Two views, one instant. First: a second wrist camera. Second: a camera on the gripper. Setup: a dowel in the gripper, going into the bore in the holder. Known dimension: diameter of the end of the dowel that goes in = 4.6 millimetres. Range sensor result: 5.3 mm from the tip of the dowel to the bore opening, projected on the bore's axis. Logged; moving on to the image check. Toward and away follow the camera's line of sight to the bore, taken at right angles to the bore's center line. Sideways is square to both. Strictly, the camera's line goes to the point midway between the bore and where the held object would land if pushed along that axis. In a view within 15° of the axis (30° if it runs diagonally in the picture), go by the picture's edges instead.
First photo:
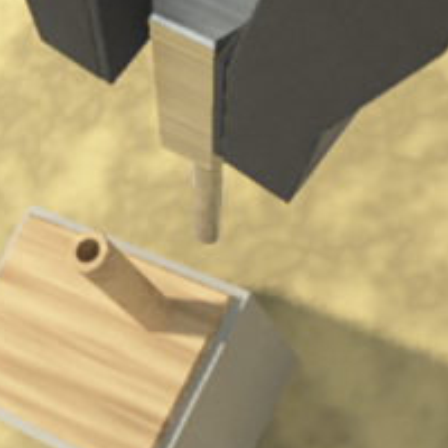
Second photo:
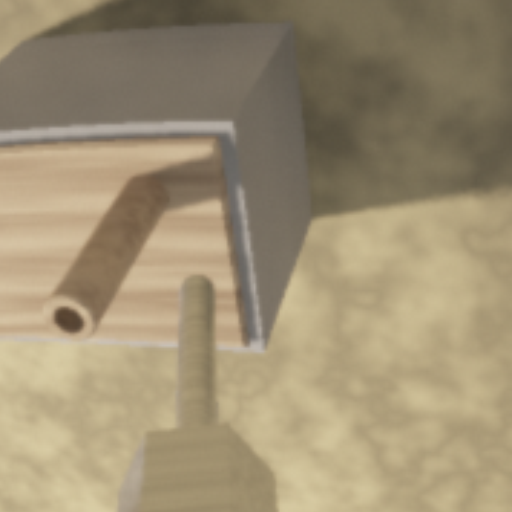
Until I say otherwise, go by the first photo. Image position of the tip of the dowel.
[207, 232]
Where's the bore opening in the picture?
[87, 250]
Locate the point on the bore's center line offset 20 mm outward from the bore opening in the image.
[39, 205]
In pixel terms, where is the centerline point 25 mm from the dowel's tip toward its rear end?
[207, 167]
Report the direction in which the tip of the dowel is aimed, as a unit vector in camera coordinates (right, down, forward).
[0.00, 0.21, 0.98]
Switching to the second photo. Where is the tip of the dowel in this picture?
[197, 289]
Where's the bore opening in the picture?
[68, 320]
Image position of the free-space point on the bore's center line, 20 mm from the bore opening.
[16, 409]
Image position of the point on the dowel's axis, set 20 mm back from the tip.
[197, 372]
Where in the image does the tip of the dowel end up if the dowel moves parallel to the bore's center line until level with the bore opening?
[208, 267]
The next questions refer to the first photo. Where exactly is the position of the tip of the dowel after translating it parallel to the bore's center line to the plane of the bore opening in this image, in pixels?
[215, 244]
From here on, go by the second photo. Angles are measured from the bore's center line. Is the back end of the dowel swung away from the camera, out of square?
No
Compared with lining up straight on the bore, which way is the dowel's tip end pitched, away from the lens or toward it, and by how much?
Away from the lens, 15°
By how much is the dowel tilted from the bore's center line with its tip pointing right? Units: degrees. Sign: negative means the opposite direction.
-10
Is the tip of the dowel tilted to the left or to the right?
The tip is tilted to the left.
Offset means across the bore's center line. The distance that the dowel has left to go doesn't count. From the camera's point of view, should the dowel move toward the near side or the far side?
Toward the far side.
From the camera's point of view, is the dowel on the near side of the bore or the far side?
The near side.
